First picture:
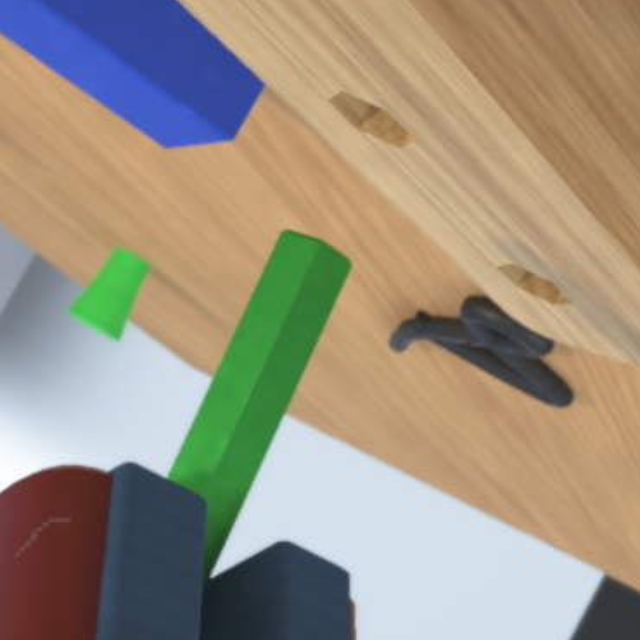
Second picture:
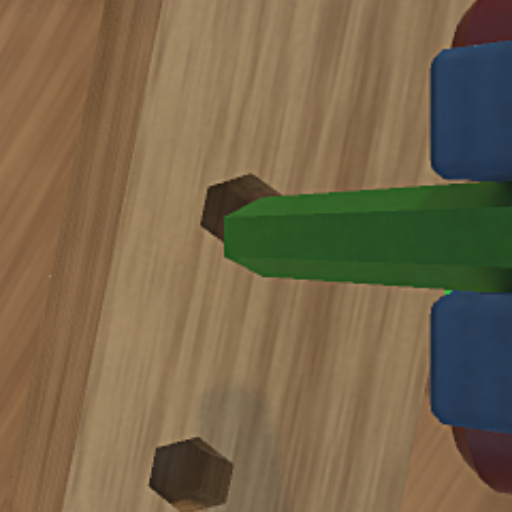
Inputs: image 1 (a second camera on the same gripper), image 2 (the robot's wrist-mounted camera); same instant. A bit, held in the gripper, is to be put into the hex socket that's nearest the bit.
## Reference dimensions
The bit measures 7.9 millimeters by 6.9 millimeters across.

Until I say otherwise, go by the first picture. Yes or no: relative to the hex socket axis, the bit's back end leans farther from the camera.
no

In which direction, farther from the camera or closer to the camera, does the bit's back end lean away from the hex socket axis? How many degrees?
3.9 degrees closer

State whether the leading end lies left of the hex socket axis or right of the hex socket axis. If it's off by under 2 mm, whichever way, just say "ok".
ok

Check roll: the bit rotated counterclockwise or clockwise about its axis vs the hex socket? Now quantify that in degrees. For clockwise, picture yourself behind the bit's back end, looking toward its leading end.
10.5 degrees counterclockwise

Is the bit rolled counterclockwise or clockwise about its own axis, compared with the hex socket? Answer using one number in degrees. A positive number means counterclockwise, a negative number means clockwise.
10.5

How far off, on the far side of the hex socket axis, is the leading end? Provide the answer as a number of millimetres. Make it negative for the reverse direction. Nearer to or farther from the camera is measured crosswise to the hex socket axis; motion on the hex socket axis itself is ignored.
3.9

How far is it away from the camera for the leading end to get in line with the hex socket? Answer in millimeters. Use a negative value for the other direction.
-3.9

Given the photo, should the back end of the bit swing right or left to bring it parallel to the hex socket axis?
left

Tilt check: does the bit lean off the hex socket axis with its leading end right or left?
left
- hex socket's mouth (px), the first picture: (371, 120)
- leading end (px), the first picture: (316, 248)
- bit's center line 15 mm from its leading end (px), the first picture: (246, 399)
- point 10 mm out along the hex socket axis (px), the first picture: (315, 218)
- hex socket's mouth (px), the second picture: (243, 212)
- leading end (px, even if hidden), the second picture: (259, 237)
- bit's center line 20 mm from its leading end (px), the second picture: (395, 237)
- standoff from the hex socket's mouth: 11.4 mm
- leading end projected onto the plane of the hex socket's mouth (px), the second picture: (215, 240)
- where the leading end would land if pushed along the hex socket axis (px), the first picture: (377, 139)

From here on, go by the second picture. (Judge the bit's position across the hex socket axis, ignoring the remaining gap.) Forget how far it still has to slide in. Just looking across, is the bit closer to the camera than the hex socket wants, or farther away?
closer
